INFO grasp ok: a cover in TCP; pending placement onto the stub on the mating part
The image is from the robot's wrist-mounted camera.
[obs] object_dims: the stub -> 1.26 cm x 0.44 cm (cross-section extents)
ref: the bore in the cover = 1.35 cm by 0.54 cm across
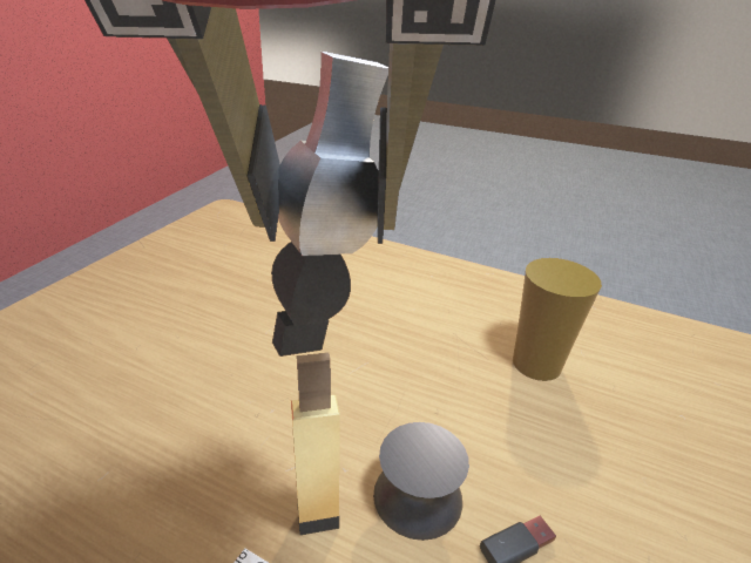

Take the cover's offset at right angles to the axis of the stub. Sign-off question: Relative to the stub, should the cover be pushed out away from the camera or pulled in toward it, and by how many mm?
Out away from the camera, 5.4 mm

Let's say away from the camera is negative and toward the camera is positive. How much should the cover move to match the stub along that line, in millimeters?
-5.4 mm

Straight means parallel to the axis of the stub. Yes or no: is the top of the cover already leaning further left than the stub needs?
no

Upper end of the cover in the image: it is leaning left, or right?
right

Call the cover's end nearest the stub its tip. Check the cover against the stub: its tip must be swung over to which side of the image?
Right

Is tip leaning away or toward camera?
toward

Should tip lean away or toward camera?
away

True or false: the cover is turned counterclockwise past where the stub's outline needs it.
True

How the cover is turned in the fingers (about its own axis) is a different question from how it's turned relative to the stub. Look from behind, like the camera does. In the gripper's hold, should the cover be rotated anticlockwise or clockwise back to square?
It should be rotated clockwise by 30 degrees.

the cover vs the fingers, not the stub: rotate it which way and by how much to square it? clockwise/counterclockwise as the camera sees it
clockwise, 30°

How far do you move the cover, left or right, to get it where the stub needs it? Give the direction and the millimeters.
5.8 mm right

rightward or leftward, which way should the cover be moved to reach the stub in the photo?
rightward

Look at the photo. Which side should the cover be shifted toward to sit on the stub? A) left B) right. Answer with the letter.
B
